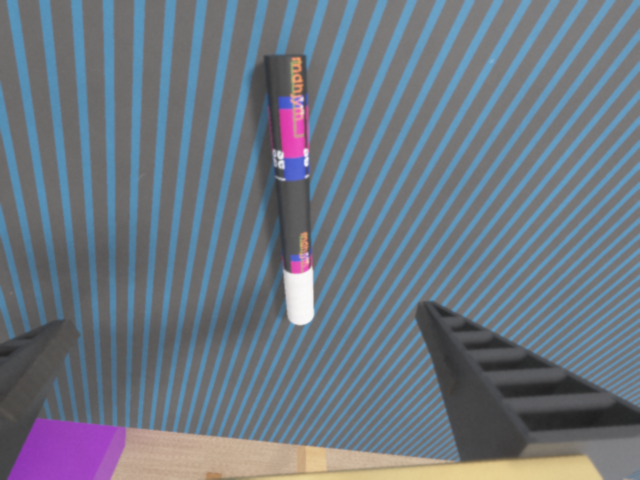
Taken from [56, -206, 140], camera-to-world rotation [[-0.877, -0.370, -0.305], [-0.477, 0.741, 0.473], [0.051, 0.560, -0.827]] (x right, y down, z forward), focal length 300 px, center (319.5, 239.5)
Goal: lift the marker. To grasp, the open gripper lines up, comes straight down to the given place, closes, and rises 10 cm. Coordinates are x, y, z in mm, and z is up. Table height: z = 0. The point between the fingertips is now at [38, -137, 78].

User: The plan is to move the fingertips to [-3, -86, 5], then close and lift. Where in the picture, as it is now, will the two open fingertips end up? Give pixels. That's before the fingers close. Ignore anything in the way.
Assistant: [217, 300] and [378, 292]

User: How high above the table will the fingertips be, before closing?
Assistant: 5 mm

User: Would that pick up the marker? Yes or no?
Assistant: Yes

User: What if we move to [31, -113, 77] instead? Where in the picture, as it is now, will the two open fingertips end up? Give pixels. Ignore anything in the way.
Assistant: [98, 373] and [388, 356]

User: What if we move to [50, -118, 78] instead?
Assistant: [30, 354] and [351, 336]

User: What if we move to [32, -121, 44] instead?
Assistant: [140, 290] and [379, 279]

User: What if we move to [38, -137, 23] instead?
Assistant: [153, 227] and [377, 218]

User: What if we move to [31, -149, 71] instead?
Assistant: [123, 290] and [453, 274]

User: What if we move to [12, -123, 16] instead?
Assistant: [207, 260] and [400, 251]

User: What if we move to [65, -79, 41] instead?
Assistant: [49, 322] and [268, 311]
